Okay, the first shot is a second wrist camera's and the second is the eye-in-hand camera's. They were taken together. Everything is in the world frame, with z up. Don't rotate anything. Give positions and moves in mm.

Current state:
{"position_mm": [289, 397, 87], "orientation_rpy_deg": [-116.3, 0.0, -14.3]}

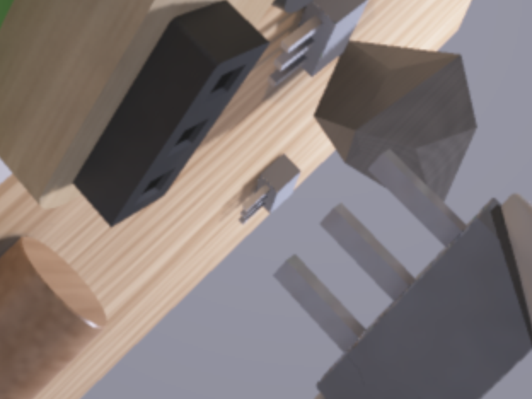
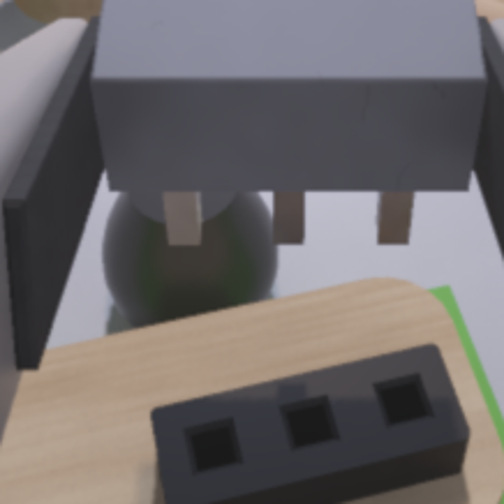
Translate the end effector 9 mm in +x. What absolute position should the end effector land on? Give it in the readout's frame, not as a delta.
[298, 397, 87]
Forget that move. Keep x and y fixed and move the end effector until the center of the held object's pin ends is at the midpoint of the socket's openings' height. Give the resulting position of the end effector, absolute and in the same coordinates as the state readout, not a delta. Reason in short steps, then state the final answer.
Now at [289, 397, 87]
Move by [0, 0, -22]
x: 289 + 0 = 289
y: 397 + 0 = 397
z: 87 - 22 = 65
=> [289, 397, 65]
